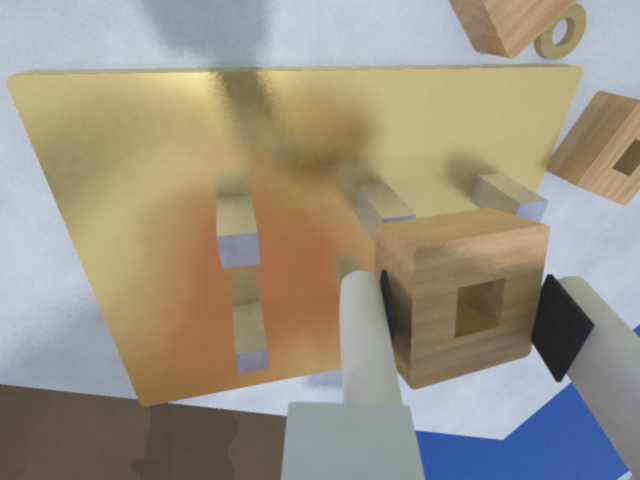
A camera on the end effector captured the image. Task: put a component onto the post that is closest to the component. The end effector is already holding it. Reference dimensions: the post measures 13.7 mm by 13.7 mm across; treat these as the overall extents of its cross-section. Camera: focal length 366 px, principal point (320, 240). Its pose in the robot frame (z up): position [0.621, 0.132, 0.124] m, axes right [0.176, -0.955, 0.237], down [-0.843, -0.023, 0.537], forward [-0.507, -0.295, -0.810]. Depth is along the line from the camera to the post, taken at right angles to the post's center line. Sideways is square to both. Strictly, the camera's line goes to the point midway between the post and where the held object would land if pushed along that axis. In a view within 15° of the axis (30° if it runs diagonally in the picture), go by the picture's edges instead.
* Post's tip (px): (397, 232)
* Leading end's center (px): (432, 277)
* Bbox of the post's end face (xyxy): [378, 215, 416, 249]
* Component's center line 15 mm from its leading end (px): (464, 298)
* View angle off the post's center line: 41 degrees
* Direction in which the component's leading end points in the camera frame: [-0.31, -0.29, 0.91]
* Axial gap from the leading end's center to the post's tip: 28 mm
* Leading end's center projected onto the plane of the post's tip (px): (397, 232)
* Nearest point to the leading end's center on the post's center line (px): (433, 278)
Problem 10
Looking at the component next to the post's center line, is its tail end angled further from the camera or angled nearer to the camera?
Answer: Nearer
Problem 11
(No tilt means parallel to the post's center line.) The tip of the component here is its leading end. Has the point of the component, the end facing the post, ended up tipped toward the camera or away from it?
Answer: Away from it
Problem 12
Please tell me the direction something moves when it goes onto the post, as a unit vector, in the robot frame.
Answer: [0.00, 0.00, -1.00]
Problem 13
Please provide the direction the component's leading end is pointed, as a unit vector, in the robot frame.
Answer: [-0.27, 0.04, -0.96]
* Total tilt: 16 degrees
